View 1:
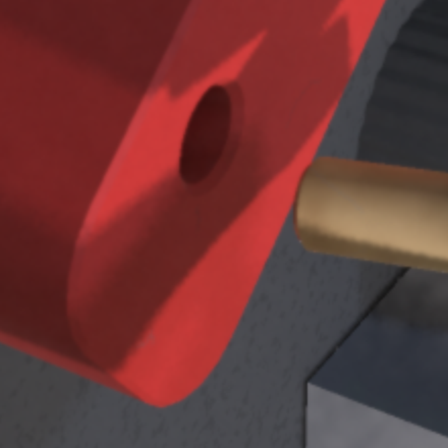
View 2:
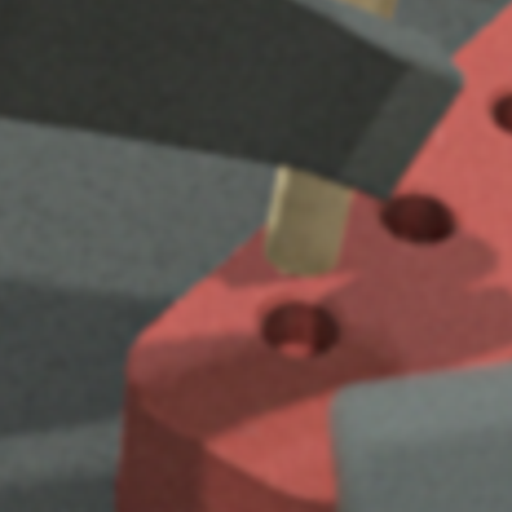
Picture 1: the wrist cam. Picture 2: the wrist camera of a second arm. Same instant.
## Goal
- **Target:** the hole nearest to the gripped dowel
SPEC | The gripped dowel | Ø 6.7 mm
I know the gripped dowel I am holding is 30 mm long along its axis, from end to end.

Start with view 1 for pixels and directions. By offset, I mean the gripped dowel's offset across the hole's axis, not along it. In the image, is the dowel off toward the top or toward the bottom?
Bottom
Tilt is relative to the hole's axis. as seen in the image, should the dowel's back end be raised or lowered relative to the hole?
it should be lowered.
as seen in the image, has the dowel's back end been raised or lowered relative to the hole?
it's been raised.
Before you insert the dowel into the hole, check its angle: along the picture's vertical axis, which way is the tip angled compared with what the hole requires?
Down
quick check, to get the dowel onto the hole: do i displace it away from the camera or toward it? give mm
away from the camera, 0.6 mm
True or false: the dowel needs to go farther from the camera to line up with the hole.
True
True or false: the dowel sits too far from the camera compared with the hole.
False
